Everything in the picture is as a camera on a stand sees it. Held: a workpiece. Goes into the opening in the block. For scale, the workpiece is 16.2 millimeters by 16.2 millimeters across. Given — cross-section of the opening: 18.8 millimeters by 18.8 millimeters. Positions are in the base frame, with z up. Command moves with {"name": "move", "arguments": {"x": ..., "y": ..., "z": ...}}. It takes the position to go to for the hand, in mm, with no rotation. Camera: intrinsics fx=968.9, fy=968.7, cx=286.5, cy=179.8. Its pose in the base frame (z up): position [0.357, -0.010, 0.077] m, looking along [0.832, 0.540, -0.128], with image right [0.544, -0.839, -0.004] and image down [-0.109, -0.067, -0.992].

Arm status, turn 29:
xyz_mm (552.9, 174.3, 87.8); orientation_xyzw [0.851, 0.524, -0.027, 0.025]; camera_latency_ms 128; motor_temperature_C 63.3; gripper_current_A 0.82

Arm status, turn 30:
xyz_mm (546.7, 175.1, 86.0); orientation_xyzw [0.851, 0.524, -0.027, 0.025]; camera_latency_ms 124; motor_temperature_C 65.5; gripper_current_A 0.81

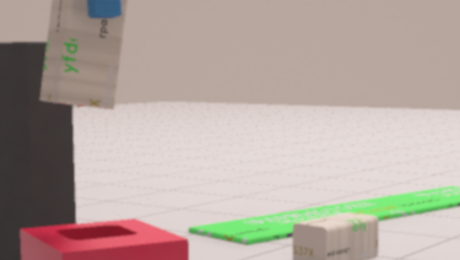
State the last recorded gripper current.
0.81 A
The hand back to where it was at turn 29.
{"name": "move", "arguments": {"x": 552.9, "y": 174.3, "z": 87.8}}
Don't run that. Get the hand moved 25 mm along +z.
{"name": "move", "arguments": {"x": 546.7, "y": 175.1, "z": 111.0}}
